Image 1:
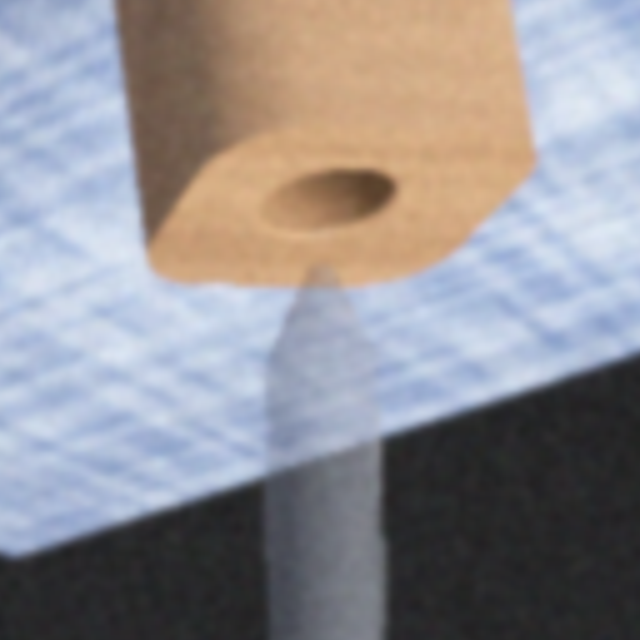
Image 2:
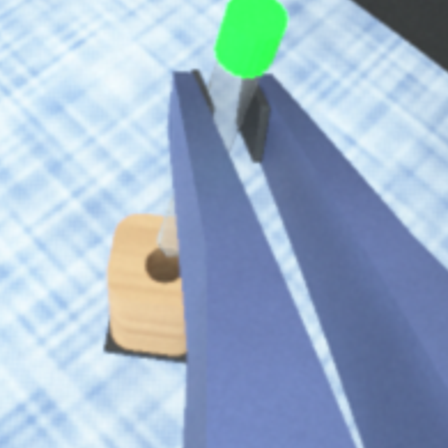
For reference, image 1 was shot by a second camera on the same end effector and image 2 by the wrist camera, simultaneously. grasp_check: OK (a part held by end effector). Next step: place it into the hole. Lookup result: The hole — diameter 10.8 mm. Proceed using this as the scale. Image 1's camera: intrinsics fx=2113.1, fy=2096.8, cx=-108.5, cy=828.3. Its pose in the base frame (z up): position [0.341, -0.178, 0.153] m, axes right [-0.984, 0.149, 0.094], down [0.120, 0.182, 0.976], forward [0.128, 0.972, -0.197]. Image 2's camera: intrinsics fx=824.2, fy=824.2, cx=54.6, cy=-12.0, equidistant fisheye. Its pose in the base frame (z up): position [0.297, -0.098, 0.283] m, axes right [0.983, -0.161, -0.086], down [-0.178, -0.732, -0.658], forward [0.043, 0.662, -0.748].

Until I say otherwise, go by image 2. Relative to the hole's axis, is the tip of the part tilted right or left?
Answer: left

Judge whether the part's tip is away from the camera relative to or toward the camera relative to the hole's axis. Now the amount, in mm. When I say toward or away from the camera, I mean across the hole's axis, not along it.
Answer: away, 1.3 mm
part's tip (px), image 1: [320, 271]
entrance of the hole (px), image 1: [327, 203]
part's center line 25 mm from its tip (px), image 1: [325, 566]
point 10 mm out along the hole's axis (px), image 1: [344, 318]
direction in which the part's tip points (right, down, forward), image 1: [0.03, -0.98, 0.20]
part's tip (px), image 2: [169, 252]
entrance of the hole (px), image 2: [165, 264]
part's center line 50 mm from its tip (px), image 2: [204, 160]
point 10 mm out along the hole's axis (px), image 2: [166, 250]
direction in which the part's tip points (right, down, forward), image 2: [-0.04, 0.66, 0.75]
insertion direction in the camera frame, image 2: [0.09, 0.66, 0.75]
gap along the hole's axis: 5.2 mm
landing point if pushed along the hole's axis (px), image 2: [168, 260]
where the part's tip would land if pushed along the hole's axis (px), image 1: [312, 212]

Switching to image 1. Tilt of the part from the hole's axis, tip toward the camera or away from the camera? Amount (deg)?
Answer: away, 2 degrees

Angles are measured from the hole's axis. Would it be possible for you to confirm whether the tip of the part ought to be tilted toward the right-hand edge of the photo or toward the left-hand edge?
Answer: It ought to be tilted toward the left-hand edge.

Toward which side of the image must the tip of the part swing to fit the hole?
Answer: Left
